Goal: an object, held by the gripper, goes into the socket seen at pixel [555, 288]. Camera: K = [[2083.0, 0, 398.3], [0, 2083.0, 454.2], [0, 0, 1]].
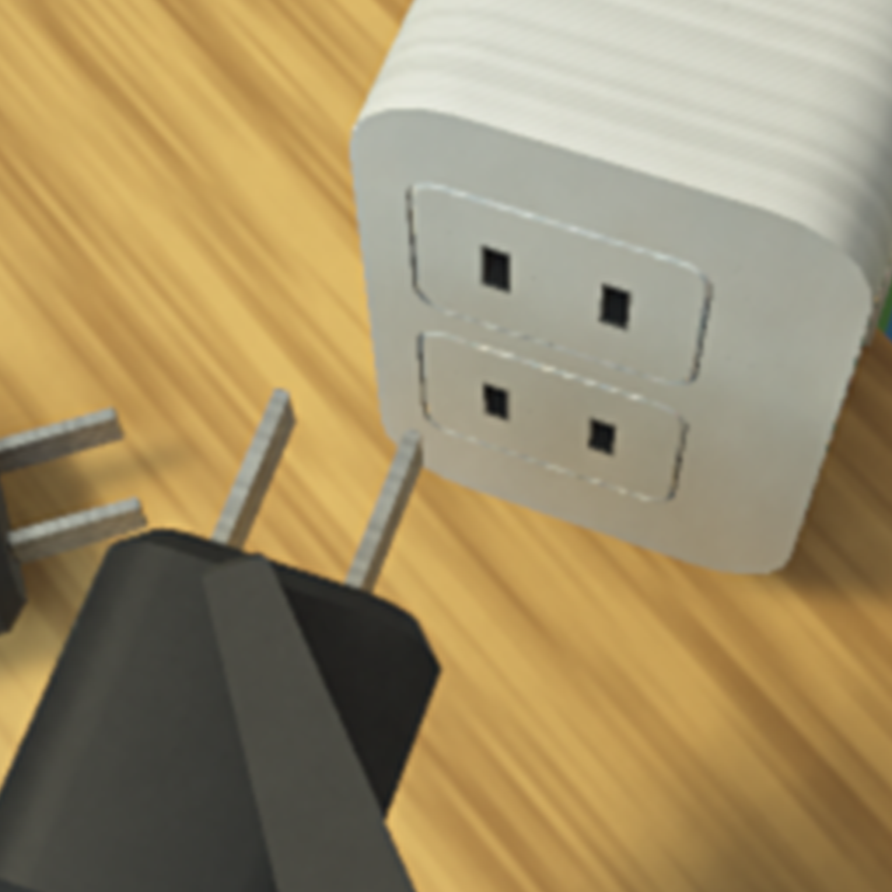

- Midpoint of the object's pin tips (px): (351, 422)
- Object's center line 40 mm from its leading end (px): (184, 828)
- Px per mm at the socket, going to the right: 10.0
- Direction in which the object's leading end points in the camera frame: [0.35, -0.87, 0.36]
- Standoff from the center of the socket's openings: 26 mm
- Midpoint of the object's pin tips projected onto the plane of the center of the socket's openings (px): (451, 197)
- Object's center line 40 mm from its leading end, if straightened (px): (173, 821)

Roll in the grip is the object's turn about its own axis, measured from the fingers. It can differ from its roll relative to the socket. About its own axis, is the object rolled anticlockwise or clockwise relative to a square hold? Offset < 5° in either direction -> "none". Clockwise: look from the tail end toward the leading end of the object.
none

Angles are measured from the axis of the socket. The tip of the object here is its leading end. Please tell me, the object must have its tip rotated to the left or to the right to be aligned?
To the right.

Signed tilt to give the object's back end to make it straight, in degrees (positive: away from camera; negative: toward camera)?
-2°

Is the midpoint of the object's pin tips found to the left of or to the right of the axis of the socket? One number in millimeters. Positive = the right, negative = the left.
-13

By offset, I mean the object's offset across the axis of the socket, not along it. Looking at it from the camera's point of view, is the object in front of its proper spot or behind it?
front

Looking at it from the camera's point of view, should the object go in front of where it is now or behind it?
behind
